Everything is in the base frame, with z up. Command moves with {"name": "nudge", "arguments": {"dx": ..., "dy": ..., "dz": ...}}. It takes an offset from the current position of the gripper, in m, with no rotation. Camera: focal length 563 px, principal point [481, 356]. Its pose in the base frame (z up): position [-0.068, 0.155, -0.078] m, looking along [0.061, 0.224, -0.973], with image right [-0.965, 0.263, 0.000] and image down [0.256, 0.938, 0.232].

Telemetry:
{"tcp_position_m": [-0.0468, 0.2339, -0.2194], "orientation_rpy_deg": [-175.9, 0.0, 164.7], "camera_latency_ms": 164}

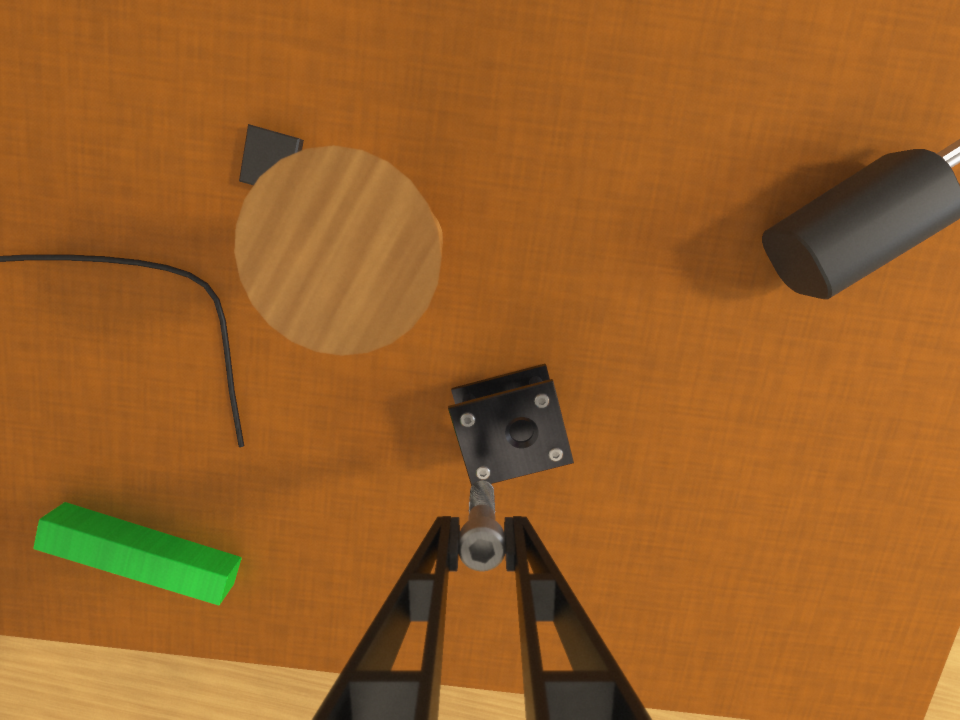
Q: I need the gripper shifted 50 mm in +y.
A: {"name": "nudge", "arguments": {"dx": 0.0000, "dy": 0.0500, "dz": 0.0000}}
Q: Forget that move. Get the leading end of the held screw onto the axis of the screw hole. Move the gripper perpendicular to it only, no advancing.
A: {"name": "nudge", "arguments": {"dx": -0.0170, "dy": -0.0099, "dz": 0.0000}}
